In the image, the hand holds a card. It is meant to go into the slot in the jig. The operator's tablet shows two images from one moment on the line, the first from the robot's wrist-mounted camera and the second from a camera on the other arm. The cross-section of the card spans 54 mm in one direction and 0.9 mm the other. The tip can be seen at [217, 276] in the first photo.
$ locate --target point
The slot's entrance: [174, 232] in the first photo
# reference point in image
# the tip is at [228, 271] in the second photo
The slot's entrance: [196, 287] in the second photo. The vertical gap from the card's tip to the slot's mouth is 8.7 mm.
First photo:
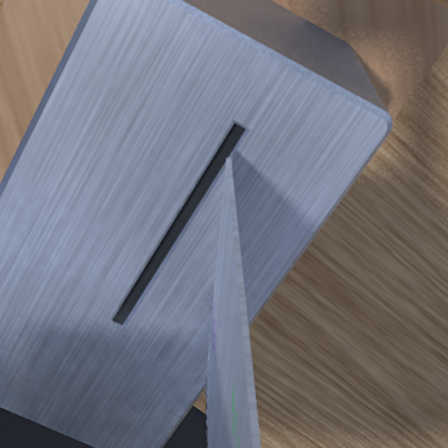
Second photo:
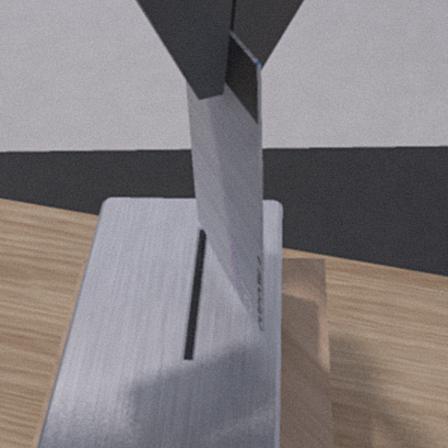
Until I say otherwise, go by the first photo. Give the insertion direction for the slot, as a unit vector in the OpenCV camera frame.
[0.05, -0.46, 0.89]
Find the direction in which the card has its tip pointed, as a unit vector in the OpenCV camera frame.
[0.04, -0.44, 0.90]
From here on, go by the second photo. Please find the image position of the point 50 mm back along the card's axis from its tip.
[221, 138]
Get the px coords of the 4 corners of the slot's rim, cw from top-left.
[199, 227], [207, 228], [192, 358], [183, 358]
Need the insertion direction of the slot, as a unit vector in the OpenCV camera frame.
[0.01, 0.73, 0.69]
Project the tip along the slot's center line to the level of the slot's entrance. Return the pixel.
[229, 289]
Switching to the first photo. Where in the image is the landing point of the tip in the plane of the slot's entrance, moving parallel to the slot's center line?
[216, 255]
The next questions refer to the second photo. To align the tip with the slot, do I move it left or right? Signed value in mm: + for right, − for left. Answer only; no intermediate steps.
-11
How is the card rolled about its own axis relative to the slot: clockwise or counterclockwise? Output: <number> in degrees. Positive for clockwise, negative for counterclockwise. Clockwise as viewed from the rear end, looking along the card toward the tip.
-25
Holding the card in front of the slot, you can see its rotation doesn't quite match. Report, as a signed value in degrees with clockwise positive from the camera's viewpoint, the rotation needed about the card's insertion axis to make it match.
+25 degrees
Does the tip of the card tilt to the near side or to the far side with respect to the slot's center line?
near side
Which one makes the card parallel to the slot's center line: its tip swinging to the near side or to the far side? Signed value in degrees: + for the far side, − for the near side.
2
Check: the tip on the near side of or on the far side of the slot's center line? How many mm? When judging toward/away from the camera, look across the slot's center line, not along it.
near side, 2 mm
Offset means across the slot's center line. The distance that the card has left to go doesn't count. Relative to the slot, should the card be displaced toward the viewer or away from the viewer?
Away from the viewer
